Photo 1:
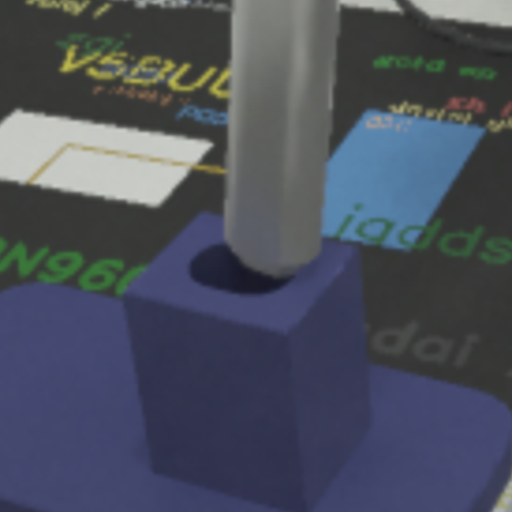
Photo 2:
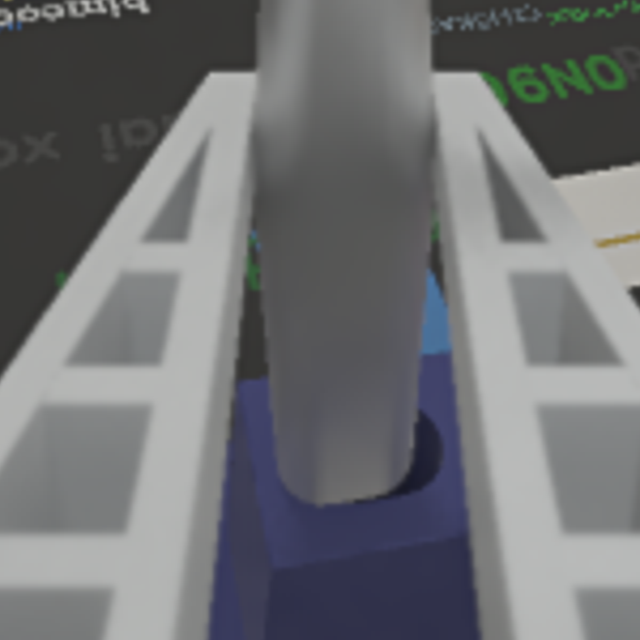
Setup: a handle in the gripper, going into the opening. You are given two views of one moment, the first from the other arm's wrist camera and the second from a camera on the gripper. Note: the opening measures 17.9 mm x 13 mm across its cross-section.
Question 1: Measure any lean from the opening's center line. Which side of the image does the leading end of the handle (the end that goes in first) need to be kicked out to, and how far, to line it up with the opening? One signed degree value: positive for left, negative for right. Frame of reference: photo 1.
-8°
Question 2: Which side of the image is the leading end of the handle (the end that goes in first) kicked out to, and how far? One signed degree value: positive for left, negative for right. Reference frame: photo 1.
8°
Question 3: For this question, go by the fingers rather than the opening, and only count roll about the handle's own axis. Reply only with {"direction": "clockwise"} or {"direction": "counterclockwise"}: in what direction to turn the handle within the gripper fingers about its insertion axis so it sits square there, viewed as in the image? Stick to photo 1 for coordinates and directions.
{"direction": "clockwise"}
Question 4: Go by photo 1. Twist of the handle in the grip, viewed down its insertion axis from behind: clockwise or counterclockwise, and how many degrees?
Counterclockwise 10°
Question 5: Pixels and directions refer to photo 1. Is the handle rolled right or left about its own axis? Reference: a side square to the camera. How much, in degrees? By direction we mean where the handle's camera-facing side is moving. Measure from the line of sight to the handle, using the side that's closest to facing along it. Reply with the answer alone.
29° left
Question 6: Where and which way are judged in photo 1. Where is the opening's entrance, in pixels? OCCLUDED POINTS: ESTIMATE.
(242, 268)
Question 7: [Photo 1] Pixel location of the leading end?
(271, 261)
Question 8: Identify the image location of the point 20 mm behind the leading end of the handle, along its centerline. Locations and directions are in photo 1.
(277, 152)
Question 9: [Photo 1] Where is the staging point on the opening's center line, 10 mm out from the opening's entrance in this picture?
(235, 215)
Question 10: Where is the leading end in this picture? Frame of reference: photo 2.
(344, 468)
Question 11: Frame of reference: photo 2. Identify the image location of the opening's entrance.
(372, 449)
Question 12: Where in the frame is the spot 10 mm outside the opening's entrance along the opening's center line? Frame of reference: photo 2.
(380, 403)
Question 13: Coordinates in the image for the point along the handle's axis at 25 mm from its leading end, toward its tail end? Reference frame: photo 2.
(344, 367)
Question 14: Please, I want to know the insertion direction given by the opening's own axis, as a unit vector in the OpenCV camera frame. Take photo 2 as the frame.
[-0.09, 0.76, 0.64]
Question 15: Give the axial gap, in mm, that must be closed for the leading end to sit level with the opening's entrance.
0.7 mm
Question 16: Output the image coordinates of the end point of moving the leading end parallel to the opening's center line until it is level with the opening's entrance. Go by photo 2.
(343, 471)
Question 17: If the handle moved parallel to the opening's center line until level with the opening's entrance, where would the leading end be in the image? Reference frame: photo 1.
(271, 265)
